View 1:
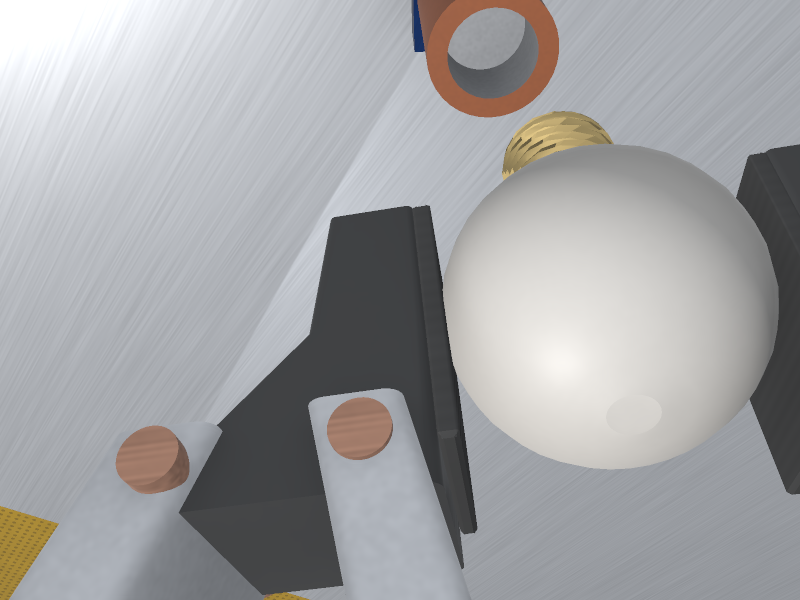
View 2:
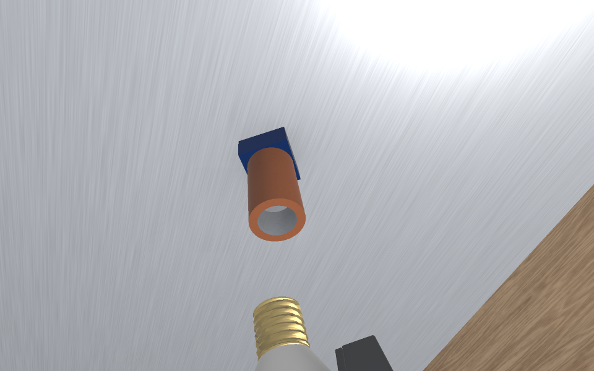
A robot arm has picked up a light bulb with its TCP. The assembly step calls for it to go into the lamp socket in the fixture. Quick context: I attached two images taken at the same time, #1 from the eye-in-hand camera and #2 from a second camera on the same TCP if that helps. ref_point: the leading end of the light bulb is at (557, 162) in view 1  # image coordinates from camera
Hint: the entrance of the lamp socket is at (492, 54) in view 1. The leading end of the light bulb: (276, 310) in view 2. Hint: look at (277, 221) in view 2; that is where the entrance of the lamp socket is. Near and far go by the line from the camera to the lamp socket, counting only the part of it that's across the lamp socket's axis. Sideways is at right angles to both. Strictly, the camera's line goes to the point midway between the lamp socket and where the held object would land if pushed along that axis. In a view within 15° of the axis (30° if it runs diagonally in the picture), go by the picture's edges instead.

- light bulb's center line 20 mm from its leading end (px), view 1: (582, 243)
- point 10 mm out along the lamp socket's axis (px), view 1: (501, 76)
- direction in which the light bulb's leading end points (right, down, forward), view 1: [0.05, -0.57, 0.82]
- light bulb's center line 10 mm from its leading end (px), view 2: (282, 343)
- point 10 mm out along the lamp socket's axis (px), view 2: (279, 239)
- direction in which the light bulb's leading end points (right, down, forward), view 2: [-0.21, -0.59, 0.78]
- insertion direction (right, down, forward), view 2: [-0.13, -0.58, 0.80]
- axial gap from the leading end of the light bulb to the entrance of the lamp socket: 37.5 mm
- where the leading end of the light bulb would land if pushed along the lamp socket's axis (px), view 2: (268, 222)
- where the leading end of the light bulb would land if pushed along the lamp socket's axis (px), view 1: (513, 59)

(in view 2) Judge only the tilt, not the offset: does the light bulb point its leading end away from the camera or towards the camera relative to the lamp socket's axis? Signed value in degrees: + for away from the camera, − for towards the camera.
-1

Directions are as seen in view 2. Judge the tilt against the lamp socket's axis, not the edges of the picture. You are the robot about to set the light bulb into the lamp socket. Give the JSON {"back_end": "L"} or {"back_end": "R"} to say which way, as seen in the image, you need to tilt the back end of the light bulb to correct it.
{"back_end": "L"}

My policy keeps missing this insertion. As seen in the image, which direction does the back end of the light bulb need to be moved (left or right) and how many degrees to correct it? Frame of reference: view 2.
Left, 4 degrees

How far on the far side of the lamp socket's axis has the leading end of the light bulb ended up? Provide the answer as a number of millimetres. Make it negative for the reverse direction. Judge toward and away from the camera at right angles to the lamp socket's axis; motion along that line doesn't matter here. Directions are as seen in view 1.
2.2

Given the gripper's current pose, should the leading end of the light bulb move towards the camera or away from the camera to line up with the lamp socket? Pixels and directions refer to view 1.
towards
